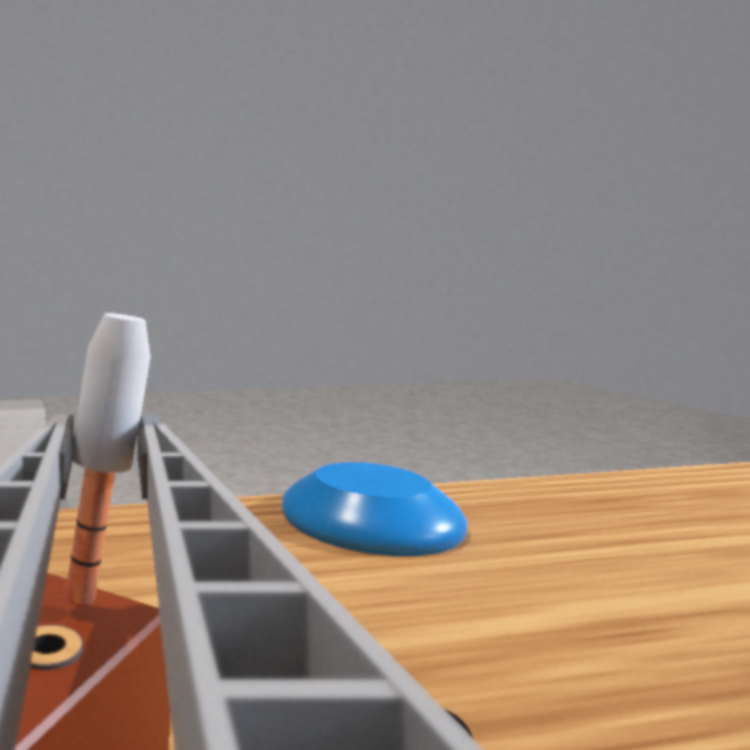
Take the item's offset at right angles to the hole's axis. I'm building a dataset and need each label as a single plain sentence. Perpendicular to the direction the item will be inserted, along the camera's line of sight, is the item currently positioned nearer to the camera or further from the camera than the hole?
It is positioned further from the camera.
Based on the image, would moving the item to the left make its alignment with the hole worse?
No
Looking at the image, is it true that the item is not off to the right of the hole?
No
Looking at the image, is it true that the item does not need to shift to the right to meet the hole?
Yes
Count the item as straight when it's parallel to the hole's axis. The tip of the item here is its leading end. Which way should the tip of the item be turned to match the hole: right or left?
Right
